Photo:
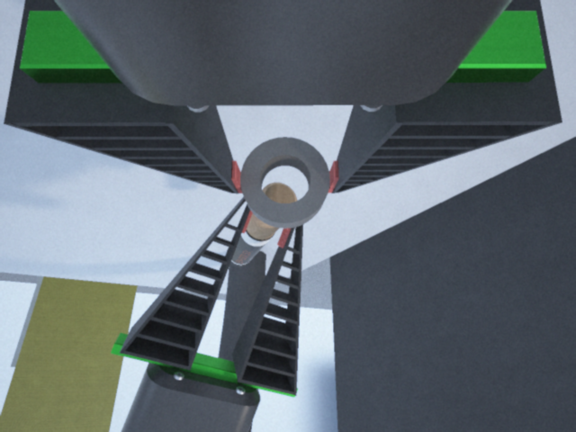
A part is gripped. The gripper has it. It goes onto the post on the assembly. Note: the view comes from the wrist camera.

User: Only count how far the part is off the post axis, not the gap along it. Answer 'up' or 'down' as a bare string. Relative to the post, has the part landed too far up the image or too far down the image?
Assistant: up
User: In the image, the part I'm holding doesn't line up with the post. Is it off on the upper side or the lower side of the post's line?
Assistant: upper
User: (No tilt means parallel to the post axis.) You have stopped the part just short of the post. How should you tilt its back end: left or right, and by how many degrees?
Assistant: Right, 17°
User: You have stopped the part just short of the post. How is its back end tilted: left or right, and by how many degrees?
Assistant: Left, 17°
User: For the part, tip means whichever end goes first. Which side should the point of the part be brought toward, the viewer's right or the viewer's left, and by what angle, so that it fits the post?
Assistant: The viewer's left, 17°
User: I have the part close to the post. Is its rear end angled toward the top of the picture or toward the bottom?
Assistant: Bottom
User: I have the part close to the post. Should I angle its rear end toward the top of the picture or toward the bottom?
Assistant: Top
